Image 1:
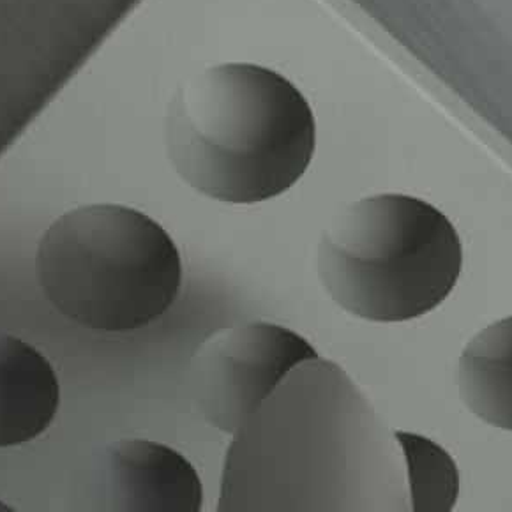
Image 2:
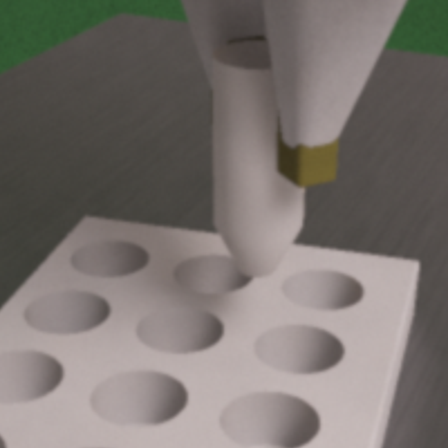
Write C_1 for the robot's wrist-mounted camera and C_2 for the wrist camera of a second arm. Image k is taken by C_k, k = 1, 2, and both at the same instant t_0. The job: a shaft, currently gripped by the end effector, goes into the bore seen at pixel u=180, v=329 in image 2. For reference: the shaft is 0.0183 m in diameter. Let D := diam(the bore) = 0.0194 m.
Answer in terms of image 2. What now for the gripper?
Move the shaft 16.4 mm left and 0.9 mm to the far side. Then slide it straight in.
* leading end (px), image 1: [315, 386]
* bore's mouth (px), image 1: [257, 381]
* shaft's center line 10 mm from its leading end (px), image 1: [315, 465]
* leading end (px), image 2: [257, 268]
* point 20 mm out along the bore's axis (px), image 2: [179, 248]
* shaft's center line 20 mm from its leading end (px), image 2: [258, 181]
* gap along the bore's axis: 15.9 mm
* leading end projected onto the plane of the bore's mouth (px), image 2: [255, 332]
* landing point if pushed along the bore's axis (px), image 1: [316, 294]

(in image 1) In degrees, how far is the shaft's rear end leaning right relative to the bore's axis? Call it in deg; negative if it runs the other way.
0

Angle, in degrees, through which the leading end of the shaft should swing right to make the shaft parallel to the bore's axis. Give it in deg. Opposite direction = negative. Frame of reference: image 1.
0
